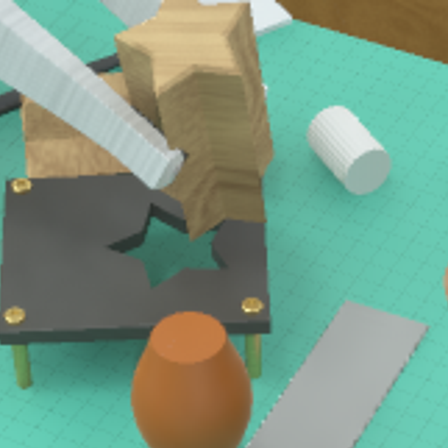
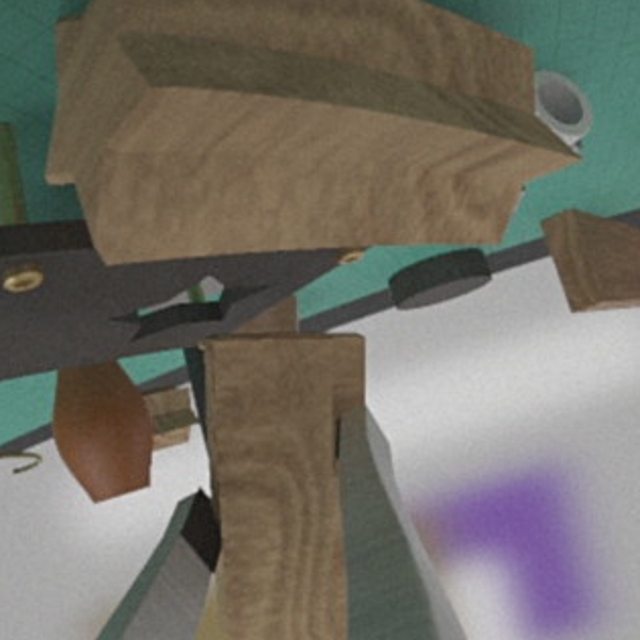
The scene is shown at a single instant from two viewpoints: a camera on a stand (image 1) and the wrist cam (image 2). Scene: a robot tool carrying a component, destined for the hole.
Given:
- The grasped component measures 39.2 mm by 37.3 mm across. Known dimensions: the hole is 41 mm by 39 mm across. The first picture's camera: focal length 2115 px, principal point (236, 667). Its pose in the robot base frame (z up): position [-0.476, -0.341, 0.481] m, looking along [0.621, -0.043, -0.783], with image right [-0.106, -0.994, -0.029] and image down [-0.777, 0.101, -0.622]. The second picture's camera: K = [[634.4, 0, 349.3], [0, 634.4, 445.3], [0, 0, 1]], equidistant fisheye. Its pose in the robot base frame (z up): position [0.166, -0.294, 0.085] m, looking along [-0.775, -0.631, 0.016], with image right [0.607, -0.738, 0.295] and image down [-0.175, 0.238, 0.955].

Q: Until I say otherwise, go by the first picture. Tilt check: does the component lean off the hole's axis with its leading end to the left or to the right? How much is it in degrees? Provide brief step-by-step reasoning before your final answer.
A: Leading end at (218, 189)
50 mm back along its center line: (198, 96)
If it were straight, that would be at (212, 53)
The difference has a component of 16.0 px to the left
At about 3.43 px/mm, that's 16.0 / 3.43 = 4.7 mm
Its rear end leans asin(4.7 / 50) = 5° that way, so its leading end points to the right
Answer: right, 5 degrees
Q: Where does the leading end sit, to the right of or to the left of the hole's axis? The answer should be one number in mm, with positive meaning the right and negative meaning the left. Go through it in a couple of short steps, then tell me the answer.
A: Leading end at (218, 189), hole at (172, 244)
Gap along the axis ≈ 11.6 mm
Pushed straight in, it lands at (219, 219)
Its miss has a component of 48.1 px to the right
Scale that way ≈ 3.18 px/mm
Offset = 48.1 / 3.18 = 15.1 mm
Answer: 15.1
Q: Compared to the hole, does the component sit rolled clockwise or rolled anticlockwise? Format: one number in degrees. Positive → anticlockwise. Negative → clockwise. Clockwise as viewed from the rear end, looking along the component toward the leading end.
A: -9
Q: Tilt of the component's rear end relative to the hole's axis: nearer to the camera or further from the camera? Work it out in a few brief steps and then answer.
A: If it were straight, the component would be seen about 51° from end-on
It's seen about 32° from end-on
Its rear end leans 51 - 32 = 19° nearer to the camera, so its leading end points further from the camera
Answer: nearer
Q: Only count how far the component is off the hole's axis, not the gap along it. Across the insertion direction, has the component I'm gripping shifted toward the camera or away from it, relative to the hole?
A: It has shifted away from the camera.
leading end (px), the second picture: (281, 332)
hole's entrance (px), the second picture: (189, 309)
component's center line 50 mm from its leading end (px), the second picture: (285, 541)
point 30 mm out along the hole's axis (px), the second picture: (225, 433)
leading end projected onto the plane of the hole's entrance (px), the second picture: (267, 286)
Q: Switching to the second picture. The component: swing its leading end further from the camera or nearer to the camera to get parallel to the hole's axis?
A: further
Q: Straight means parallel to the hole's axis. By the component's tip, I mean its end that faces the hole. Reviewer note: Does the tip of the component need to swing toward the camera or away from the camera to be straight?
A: The tip needs to swing 13° away from the camera.
